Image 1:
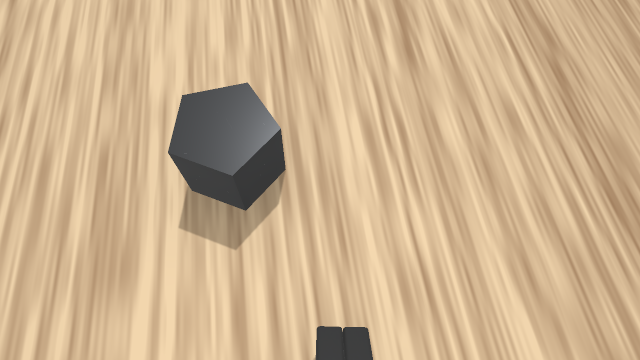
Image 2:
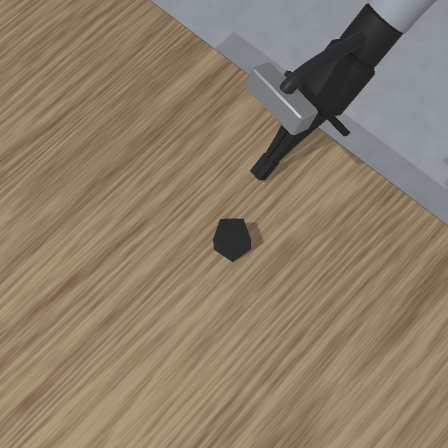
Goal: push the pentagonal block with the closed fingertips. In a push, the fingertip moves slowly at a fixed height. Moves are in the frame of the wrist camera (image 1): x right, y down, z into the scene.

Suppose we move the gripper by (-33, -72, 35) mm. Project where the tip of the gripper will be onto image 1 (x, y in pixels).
(257, 136)

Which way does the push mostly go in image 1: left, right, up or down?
up

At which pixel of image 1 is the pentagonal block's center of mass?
(230, 147)

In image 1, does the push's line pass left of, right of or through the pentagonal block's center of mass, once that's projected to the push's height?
Right of it

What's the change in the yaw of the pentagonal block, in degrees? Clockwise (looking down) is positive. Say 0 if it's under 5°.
-38
